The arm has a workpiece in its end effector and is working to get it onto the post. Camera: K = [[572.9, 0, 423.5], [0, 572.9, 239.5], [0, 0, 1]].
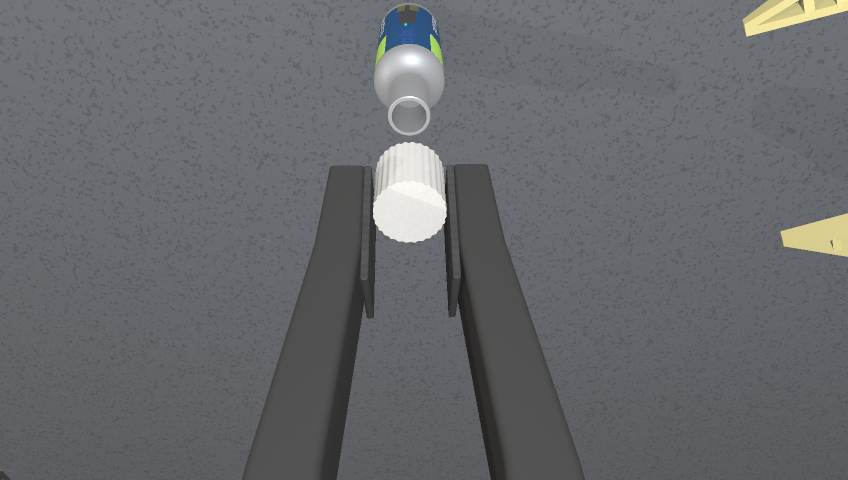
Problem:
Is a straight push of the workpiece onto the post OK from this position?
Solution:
Yes. It's lined up and straight, so push it straight on.

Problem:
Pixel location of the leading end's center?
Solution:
(409, 172)

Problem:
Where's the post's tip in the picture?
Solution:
(409, 116)

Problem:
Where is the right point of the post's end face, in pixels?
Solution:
(430, 116)

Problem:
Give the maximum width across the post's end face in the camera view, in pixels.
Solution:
43

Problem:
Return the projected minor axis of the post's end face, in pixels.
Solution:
39

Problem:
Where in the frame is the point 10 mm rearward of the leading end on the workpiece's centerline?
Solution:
(409, 192)

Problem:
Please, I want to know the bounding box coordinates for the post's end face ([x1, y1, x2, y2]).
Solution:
[387, 96, 430, 136]

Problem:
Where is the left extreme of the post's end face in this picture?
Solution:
(387, 116)

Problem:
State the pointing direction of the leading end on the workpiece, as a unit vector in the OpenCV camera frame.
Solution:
[-0.02, -0.61, 0.80]

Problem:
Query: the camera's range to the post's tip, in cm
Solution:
18.3 cm

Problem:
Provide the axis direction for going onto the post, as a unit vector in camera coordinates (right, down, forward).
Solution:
[-0.02, -0.61, 0.80]

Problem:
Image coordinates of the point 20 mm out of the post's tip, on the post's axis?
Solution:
(409, 147)

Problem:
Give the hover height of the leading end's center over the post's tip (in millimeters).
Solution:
34

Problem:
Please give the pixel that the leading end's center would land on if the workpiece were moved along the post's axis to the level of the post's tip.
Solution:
(409, 116)
